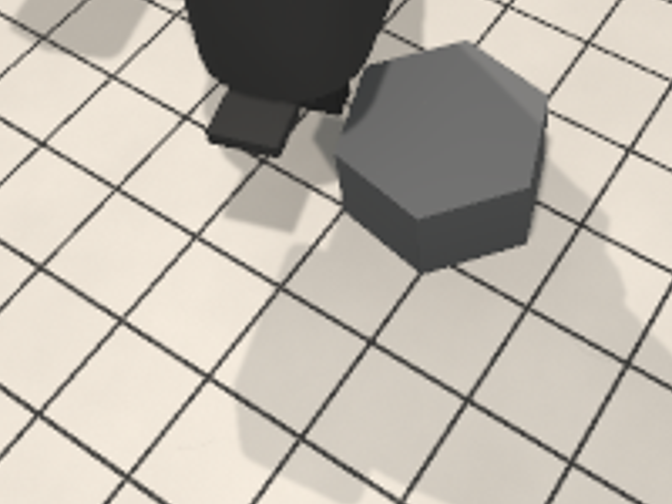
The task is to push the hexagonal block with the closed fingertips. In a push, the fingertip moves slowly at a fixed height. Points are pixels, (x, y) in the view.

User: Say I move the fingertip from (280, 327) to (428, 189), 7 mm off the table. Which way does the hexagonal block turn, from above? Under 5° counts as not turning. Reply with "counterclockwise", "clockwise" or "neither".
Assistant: neither
